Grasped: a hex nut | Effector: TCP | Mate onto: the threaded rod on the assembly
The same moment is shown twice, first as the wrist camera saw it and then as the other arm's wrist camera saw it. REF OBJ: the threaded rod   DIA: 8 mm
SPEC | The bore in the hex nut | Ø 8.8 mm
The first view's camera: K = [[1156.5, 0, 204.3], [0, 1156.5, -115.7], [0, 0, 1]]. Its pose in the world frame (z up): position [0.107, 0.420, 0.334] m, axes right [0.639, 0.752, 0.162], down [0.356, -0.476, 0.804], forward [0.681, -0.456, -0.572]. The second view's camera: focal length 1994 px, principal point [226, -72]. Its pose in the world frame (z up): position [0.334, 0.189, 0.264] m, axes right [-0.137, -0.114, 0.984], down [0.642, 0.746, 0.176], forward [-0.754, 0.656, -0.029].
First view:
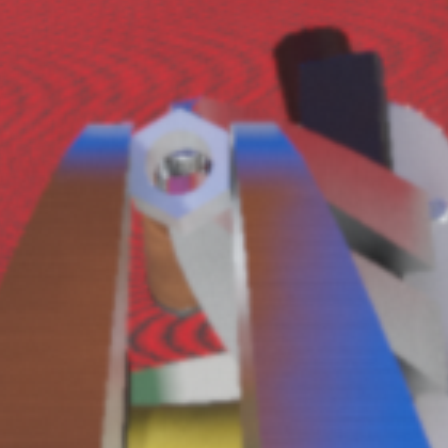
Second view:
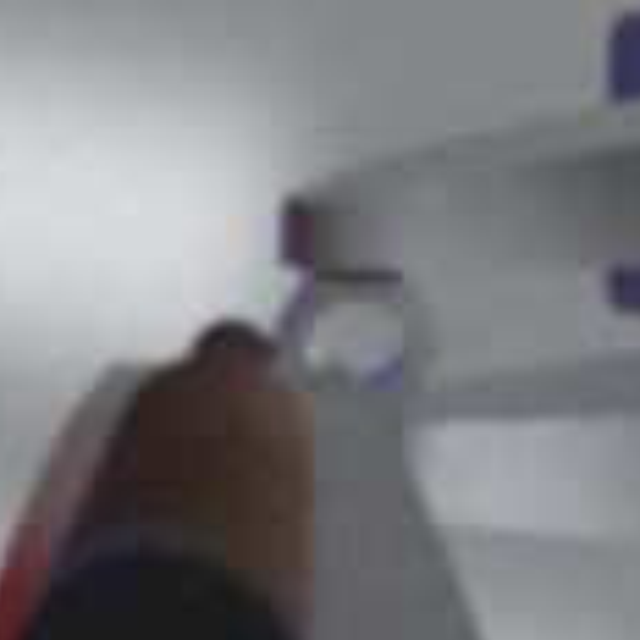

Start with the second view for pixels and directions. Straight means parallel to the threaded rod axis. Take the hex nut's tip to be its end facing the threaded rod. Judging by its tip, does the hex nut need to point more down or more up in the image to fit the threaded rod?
up

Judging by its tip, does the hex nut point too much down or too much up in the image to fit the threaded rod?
down

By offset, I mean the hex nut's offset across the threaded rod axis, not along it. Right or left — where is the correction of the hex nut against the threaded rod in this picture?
Left

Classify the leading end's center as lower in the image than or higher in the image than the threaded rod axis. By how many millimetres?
lower, 0.7 mm
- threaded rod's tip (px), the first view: [182, 133]
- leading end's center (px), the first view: [185, 180]
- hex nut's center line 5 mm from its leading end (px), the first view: [180, 167]
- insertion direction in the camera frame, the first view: [-0.02, 0.56, 0.83]
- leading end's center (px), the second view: [355, 351]
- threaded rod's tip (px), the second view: [232, 364]
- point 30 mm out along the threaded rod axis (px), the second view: [246, 300]
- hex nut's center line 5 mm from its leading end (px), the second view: [355, 333]
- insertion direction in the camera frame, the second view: [-0.05, -0.01, -1.00]
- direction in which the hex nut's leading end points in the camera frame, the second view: [-0.05, 0.11, -0.99]
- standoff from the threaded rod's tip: 9.2 mm
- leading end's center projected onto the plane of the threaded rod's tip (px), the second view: [357, 373]
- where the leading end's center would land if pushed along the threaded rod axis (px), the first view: [185, 203]

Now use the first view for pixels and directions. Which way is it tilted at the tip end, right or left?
right
